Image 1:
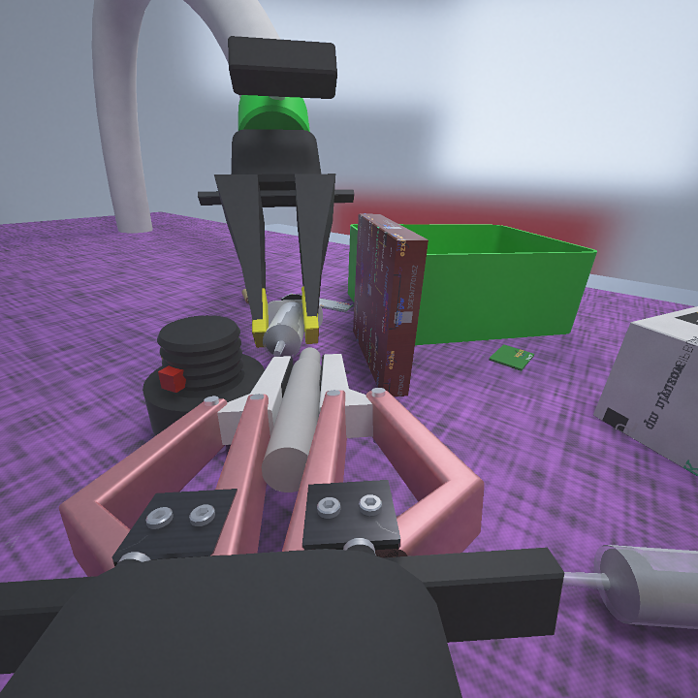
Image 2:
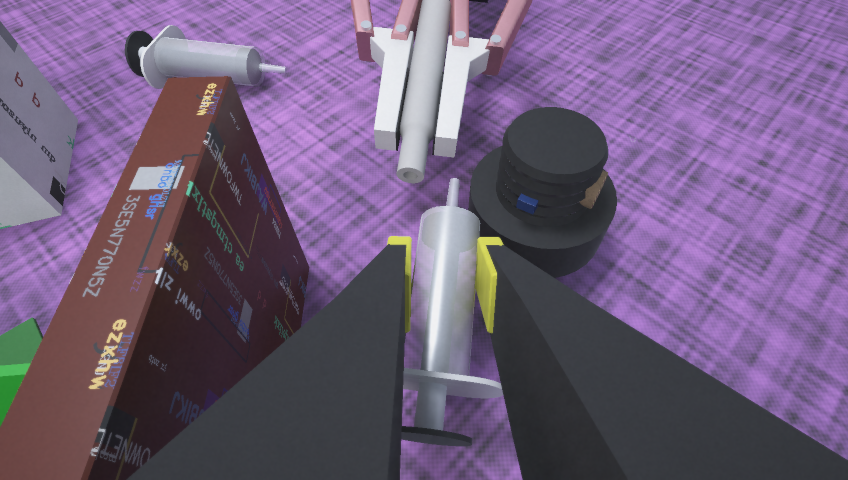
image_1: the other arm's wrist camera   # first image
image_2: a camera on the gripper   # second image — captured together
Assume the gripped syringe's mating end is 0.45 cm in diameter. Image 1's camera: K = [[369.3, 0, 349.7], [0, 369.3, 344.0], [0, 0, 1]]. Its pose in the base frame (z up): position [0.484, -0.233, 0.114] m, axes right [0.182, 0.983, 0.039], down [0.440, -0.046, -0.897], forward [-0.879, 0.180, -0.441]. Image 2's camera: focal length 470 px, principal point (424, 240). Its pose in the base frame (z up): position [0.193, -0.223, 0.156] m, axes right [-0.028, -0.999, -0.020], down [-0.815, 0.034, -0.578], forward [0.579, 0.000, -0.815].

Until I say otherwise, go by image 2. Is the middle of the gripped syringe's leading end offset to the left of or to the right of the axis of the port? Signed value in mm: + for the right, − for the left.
16.9

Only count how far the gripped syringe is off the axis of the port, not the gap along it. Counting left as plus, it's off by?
-16.9 mm

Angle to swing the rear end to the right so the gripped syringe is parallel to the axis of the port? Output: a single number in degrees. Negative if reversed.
0

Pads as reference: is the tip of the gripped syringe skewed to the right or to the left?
right

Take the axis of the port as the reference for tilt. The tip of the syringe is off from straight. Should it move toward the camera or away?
toward

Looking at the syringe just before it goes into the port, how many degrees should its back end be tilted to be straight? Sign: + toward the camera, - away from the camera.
-3°

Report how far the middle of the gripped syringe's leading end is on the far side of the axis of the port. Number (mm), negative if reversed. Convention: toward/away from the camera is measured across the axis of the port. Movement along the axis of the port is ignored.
-2.5

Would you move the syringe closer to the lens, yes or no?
No
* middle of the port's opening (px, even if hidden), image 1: (310, 357)
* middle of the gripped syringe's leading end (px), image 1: (277, 354)
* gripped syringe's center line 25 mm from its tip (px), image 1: (283, 338)
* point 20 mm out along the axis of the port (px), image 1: (312, 345)
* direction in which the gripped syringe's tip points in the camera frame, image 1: [0.04, 0.33, -0.94]
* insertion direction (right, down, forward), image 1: [0.04, 0.29, -0.96]
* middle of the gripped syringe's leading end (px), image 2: (454, 180)
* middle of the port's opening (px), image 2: (410, 175)
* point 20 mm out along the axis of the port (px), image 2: (403, 221)
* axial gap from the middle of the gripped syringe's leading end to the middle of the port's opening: 1.4 mm
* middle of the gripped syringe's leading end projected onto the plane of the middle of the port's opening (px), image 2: (455, 177)
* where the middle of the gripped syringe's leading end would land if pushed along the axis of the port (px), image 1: (276, 355)

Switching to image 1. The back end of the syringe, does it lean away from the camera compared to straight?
No
